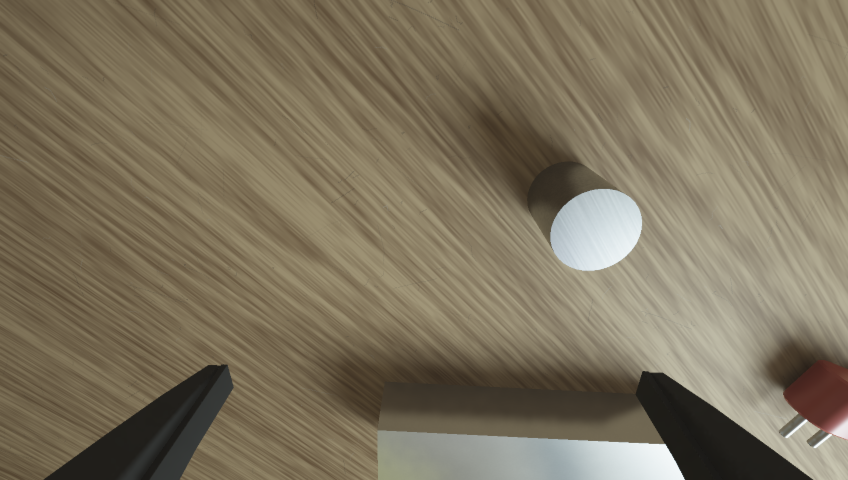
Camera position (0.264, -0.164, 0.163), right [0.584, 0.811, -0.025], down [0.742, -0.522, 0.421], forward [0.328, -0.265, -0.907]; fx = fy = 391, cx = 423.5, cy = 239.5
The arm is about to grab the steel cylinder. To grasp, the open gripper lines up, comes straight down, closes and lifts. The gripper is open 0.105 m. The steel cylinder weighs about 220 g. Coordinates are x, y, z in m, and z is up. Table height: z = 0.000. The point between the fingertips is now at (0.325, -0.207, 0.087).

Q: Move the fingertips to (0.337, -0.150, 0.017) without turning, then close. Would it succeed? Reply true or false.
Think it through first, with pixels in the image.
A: Open fingertips: (437, 201) and (708, 202)
Their height above the table: 0.017 m
Way in: clear.
The fingers overlap it by 0.021 m from their tips.
Width at the pads: 0.030 m
Once gripped, the pads press on it head-on.
Weight: about 220 g
Center of mass: (577, 212), 0.004 m horizontally from the middle of where it's gripped
The pads can hold that.
Answer: true

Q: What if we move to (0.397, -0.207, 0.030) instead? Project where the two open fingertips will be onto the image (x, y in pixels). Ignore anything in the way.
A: (408, 383) and (643, 387)

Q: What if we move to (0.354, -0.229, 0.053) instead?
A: (291, 381) and (571, 386)

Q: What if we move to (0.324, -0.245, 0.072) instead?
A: (170, 390) and (499, 396)

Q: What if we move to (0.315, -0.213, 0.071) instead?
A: (218, 321) and (580, 326)
